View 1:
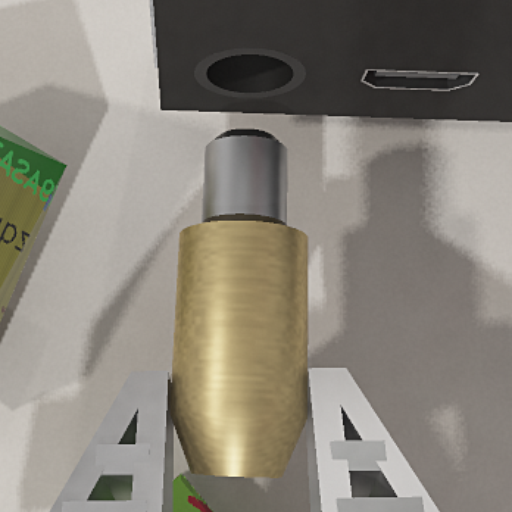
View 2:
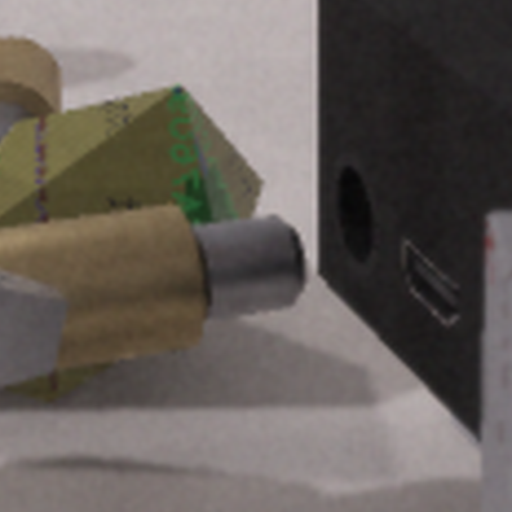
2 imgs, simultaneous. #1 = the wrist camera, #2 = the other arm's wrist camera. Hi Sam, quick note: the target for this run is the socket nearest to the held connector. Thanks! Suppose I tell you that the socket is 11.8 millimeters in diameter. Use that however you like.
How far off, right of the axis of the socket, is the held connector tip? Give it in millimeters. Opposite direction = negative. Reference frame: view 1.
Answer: -0.3

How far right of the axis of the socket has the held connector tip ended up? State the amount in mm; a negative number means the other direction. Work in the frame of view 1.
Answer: -0.3

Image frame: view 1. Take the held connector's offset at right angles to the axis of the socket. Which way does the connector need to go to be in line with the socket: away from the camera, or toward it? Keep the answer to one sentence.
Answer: It needs to go toward the camera.

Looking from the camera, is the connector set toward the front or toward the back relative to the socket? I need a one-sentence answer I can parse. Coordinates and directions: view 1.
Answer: It is set toward the back.

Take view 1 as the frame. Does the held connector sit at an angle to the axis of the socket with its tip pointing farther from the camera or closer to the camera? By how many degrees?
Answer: 0°

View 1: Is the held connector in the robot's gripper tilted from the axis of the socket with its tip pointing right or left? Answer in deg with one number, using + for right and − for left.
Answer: 1
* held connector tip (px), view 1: [246, 139]
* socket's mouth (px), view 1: [249, 74]
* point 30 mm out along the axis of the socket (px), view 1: [247, 294]
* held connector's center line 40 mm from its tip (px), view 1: [237, 442]
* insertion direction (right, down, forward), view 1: [0.02, -0.96, 0.29]
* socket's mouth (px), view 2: [355, 214]
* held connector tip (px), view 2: [295, 259]
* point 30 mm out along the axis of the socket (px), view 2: [112, 251]
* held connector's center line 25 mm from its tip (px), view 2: [91, 290]
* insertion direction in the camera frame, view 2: [0.95, -0.15, 0.27]
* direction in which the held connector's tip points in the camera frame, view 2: [0.96, -0.15, 0.25]
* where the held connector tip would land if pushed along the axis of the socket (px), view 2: [355, 250]
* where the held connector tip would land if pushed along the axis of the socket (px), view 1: [247, 89]
